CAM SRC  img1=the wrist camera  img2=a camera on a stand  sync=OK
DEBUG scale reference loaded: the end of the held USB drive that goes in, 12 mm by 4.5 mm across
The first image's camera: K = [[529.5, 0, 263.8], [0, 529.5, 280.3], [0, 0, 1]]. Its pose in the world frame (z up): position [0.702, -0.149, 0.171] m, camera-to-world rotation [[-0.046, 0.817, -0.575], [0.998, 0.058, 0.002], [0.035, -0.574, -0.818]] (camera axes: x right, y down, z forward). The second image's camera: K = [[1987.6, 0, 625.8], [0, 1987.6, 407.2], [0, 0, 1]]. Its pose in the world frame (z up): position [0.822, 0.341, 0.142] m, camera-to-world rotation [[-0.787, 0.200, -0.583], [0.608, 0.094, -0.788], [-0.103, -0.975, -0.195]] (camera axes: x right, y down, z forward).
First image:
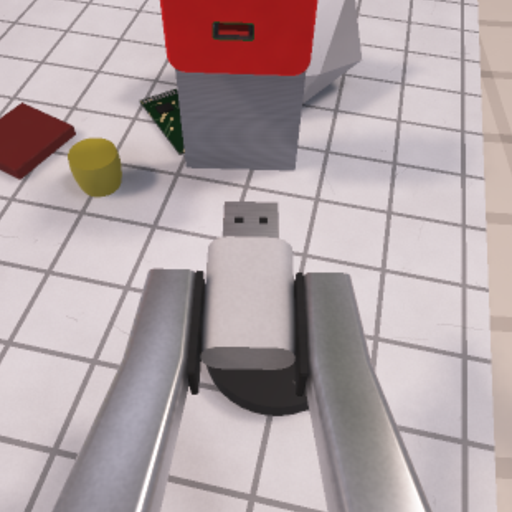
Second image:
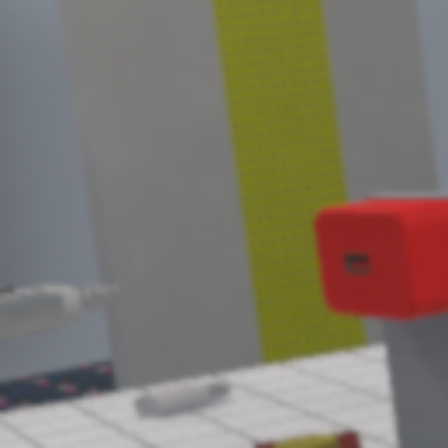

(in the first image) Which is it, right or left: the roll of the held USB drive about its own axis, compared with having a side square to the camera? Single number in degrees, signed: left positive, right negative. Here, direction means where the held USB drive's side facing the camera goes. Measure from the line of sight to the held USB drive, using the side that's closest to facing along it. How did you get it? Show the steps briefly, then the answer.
Across its leading end, its midline runs from [224, 207] to [278, 208]
Square to the camera, that would run from [224, 207] to [278, 208]
So it's rolled about 0°
Final answer: 0
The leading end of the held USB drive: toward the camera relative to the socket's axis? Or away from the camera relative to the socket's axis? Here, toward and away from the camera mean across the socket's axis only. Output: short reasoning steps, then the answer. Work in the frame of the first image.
The first image: leading end at [251, 207], socket at [233, 31]
The second image: leading end at [109, 295], socket at [357, 263]
Let g be the gap along the axis, d the offset away from the first image's camera, and s the offset to the right in the first image
s ≈ 6.8 mm
In the first image it looks 35.4 mm out along the axis: 0.5 g + 0.87 d - 0.03 s = 35.4
In the second image it looks 64.5 mm out along the axis: 0.85 g + 0.09 d - 0.52 s = 64.5
Solving: g = 80.6 mm, d = -5.4 mm
Final answer: toward
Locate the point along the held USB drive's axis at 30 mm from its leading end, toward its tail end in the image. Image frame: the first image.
[248, 323]
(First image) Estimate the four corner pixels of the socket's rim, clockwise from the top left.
[213, 23], [253, 24], [253, 39], [213, 38]
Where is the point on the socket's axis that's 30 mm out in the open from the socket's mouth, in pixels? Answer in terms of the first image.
[229, 88]
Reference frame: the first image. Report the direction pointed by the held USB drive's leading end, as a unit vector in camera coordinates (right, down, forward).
[0.00, -0.82, 0.57]
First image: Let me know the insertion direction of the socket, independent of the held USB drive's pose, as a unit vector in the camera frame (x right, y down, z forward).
[0.00, -0.82, 0.57]
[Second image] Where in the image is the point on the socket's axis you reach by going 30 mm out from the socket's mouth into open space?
[266, 280]
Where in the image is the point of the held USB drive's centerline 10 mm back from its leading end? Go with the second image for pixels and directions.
[73, 301]
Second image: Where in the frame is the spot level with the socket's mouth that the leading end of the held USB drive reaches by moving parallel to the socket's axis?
[368, 247]
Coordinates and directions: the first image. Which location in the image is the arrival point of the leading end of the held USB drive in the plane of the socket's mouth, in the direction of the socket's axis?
[255, 17]
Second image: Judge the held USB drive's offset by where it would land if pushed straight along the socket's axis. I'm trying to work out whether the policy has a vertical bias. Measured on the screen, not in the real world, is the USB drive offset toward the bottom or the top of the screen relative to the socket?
Top
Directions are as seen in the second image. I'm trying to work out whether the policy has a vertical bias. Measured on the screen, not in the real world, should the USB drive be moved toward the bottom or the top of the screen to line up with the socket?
Bottom
